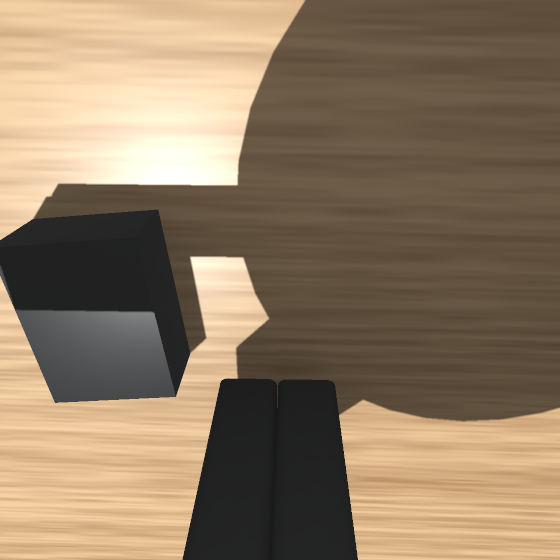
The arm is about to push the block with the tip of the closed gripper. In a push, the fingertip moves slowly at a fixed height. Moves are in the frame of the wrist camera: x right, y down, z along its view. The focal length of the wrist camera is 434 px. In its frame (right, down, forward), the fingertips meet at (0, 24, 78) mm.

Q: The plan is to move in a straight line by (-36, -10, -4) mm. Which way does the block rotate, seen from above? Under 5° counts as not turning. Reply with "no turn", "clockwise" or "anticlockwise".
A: clockwise
